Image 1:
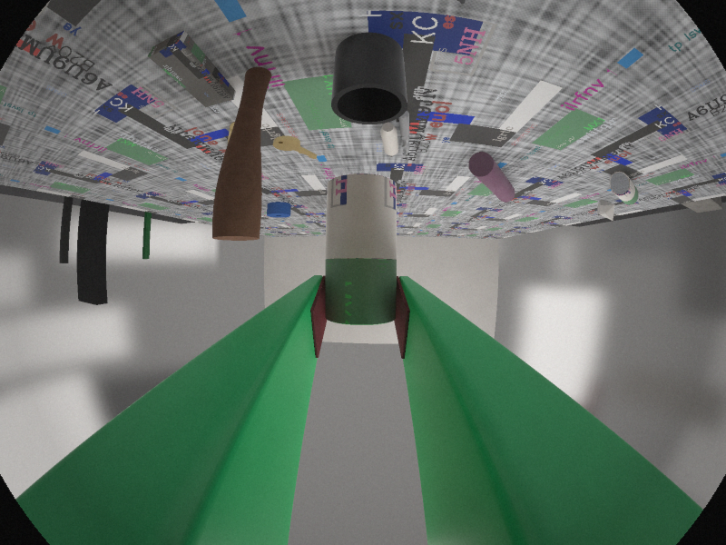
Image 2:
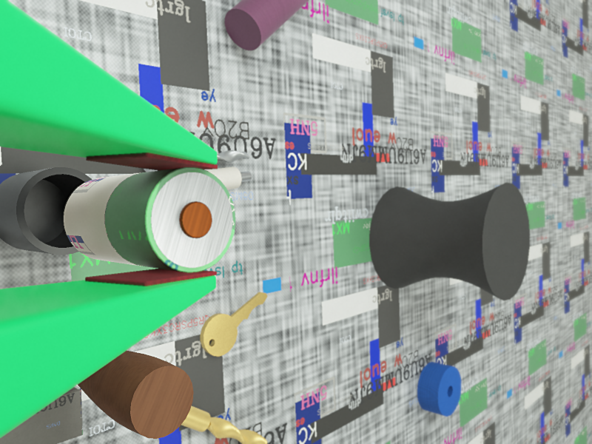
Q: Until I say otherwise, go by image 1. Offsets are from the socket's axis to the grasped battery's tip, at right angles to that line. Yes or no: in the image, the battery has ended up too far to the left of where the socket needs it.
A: Yes
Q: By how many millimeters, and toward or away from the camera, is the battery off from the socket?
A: 1.6 mm toward the camera.
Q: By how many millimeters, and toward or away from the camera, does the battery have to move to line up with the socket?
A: 1.6 mm away from the camera.
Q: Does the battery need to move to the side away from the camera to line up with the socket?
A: Yes
